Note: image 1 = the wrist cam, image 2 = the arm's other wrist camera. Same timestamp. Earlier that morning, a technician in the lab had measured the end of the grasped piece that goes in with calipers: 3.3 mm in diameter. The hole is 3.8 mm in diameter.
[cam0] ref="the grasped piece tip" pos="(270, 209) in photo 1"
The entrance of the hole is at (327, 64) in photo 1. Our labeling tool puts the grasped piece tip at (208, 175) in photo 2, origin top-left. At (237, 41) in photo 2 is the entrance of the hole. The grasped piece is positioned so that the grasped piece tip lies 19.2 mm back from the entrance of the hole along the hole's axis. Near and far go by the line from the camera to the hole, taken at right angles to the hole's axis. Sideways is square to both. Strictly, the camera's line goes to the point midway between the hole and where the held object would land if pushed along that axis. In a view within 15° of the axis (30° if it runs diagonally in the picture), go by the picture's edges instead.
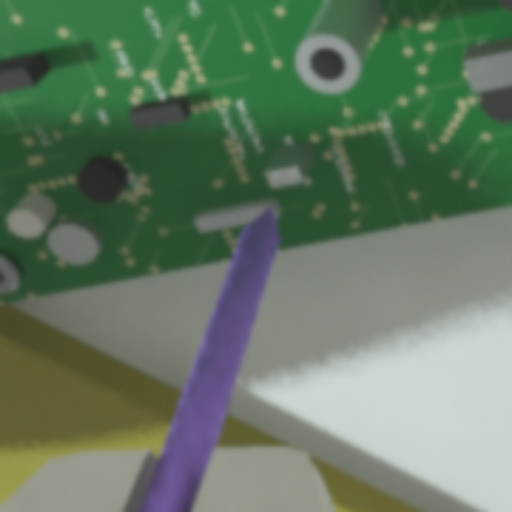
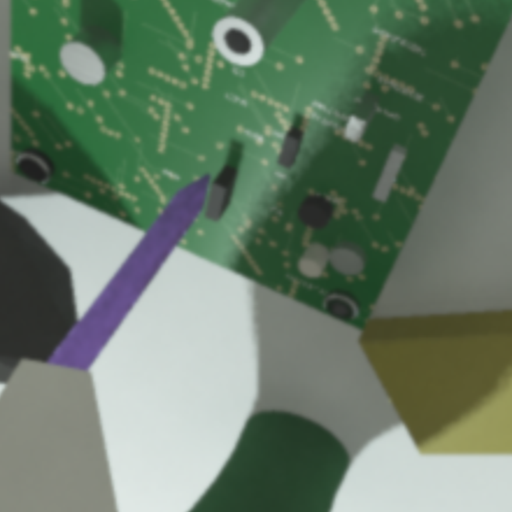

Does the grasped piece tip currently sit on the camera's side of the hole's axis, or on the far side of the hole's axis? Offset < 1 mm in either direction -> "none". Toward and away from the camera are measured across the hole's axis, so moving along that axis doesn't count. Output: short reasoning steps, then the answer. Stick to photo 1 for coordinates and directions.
Photo 1: leading end at (270, 209), hole at (327, 64)
Photo 2: leading end at (208, 175), hole at (237, 41)
Let g be the gap along the axis, d the offset away from photo 1's camera, and s the offset to the right in photo 1
s ≈ 0.9 mm
In photo 1 it looks 14.7 mm out along the axis: 0.44 g + 0.9 d - 0.01 s = 14.7
In photo 2 it looks 13.6 mm out along the axis: 0.64 g + 0.26 d - 0.72 s = 13.6
Solving: g = 19.5 mm, d = 6.8 mm
Answer: Far side

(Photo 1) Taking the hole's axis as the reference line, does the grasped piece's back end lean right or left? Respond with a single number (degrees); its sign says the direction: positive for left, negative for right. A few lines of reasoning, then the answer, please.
Leading end at (270, 209)
30 mm back along its center line: (198, 420)
If it were straight, that would be at (173, 419)
The difference has a component of 23.2 px right
At about 14.67 px/mm, that's 23.2 / 14.67 = 1.6 mm
Its back end leans asin(1.6 / 30) = 3° that way, so its leading end points left
Answer: -3

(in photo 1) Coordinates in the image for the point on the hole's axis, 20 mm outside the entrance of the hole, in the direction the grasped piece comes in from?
(286, 150)

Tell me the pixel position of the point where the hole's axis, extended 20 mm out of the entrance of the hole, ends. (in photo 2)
(161, 131)

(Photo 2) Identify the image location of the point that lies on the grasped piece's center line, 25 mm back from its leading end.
(96, 328)

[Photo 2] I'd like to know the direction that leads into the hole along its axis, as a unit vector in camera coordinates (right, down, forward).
[0.27, -0.64, 0.72]

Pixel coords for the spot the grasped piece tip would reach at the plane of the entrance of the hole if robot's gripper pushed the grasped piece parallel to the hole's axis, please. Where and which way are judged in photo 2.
(274, 85)

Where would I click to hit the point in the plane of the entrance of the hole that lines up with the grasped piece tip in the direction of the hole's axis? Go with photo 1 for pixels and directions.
(311, 121)
